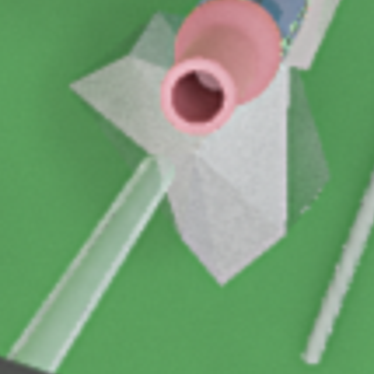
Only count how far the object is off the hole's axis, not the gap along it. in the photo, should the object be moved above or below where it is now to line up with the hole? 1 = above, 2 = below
1
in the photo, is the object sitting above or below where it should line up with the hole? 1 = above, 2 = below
2
